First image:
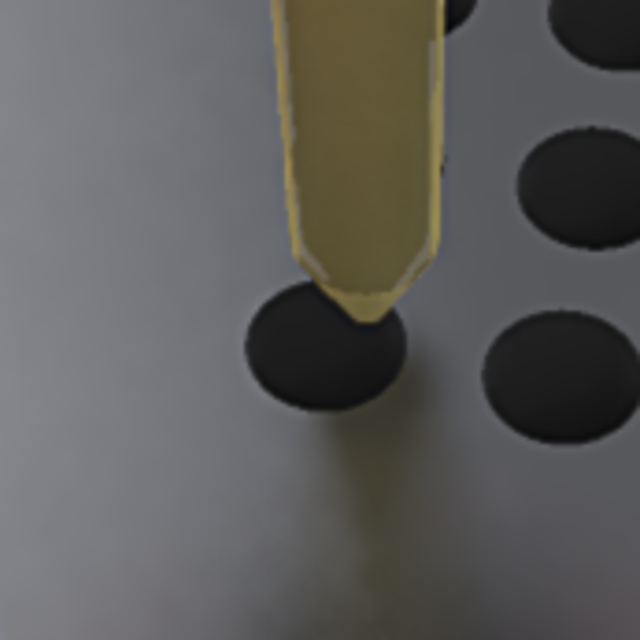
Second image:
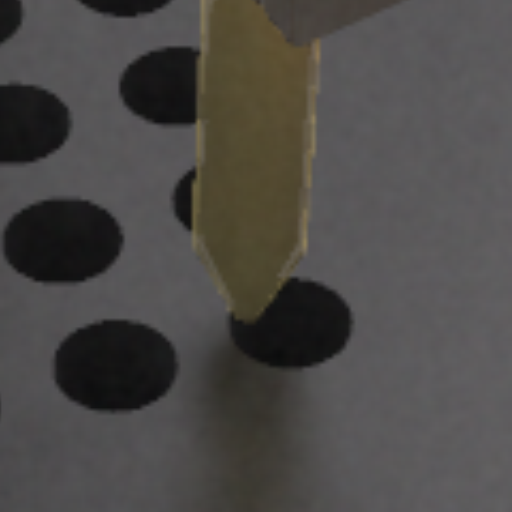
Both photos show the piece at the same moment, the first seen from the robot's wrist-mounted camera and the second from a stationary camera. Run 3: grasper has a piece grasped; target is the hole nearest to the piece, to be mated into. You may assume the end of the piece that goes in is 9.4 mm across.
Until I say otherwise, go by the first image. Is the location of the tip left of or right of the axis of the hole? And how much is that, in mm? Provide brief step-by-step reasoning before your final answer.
Tip at x=367, y=307, hole at x=326, y=344
Gap along the axis ≈ 0.2 mm
Pushed straight in, it lands at x=367, y=309
Its miss has a component of 43.0 px right
Scale that way ≈ 15.46 px/mm
Offset = 43.0 / 15.46 = 2.8 mm
Answer: Right, 2.8 mm
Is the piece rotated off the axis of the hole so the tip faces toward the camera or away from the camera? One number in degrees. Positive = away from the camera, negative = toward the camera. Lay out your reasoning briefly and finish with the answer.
If it were straight, the piece would be seen about 36° from end-on
It's seen about 34° from end-on
Its tail end leans 36 - 34 = 2° toward the camera, so its tip points away from the camera
Answer: +2
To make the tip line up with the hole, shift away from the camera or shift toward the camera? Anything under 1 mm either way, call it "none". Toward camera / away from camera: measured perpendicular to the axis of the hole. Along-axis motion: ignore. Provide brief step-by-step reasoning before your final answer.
The first image: tip at x=367, y=307, hole at x=326, y=344
The second image: tip at x=246, y=312, hole at x=290, y=322
Let g be the gap along the axis, d the offset away from the first image's camera, and s the offset to the right in the first image
s ≈ 2.8 mm
In the first image it looks 2.3 mm out along the axis: 0.57 g + 0.82 d - 0.01 s = 2.3
In the second image it looks 0.8 mm out along the axis: 0.69 g - 0.39 d + 0.62 s = 0.8
Solving: g = 0.2 mm, d = 2.7 mm
Answer: Toward
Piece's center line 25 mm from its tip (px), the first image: x=359, y=61
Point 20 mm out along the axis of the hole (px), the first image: x=314, y=146
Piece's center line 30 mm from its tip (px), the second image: x=259, y=42
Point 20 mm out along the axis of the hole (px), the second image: x=293, y=150
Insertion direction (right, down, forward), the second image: [0.02, 0.68, 0.73]
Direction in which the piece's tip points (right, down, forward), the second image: [-0.01, 0.69, 0.72]
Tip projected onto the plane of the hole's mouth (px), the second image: x=246, y=313
